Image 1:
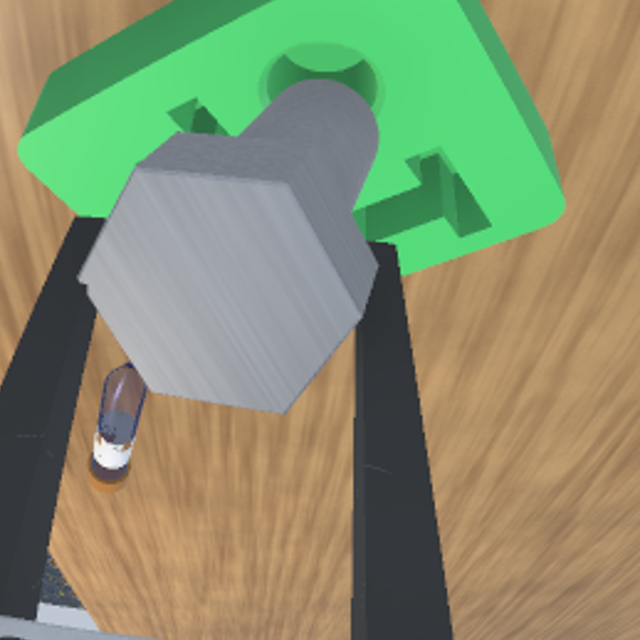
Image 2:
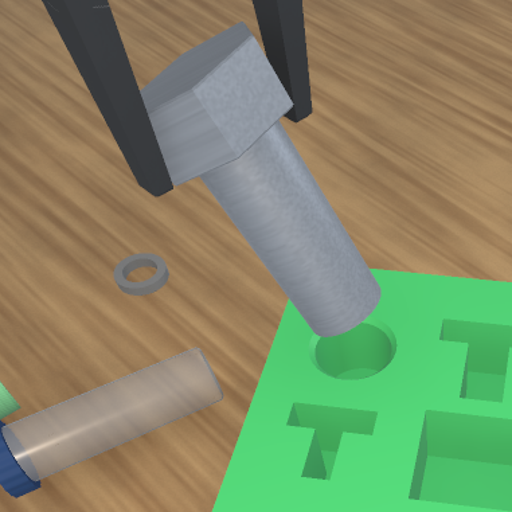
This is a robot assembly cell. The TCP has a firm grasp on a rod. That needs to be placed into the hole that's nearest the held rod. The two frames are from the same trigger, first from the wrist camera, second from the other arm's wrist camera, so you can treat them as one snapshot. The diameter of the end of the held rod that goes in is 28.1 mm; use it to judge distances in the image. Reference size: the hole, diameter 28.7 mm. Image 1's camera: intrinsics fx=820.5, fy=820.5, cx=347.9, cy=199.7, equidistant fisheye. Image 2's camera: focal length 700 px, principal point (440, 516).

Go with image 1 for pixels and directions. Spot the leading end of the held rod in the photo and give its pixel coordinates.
(321, 135)
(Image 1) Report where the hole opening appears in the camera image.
(321, 93)
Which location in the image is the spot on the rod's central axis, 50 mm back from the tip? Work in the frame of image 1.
(266, 216)
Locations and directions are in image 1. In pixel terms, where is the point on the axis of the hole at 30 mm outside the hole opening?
(316, 175)
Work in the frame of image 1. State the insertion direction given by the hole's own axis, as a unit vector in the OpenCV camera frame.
[0.01, -0.72, 0.69]
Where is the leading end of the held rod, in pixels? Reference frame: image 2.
(346, 308)
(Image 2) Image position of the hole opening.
(352, 346)
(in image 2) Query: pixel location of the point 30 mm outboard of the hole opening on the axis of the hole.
(342, 282)
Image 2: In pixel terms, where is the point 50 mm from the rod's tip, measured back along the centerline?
(259, 179)
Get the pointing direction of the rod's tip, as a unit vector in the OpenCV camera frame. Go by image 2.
[0.42, 0.56, 0.71]
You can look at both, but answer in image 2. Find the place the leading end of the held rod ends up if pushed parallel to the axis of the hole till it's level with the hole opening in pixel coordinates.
(351, 344)
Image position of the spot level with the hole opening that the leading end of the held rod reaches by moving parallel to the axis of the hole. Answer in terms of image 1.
(323, 90)
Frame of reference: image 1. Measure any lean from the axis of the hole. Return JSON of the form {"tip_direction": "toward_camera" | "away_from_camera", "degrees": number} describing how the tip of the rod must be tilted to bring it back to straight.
{"tip_direction": "toward_camera", "degrees": 24}
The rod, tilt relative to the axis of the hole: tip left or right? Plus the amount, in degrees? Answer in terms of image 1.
Right, 11°
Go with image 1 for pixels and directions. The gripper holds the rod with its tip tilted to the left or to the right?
The tip is tilted to the right.
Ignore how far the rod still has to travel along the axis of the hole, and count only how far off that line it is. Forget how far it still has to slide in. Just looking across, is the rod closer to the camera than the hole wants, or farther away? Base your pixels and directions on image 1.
closer
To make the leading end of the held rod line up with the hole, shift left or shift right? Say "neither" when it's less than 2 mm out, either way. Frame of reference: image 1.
neither
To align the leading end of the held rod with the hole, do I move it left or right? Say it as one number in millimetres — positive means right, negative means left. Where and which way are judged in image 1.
-0.5
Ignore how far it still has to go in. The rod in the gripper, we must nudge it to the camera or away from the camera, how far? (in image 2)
To the camera, 1.1 mm.
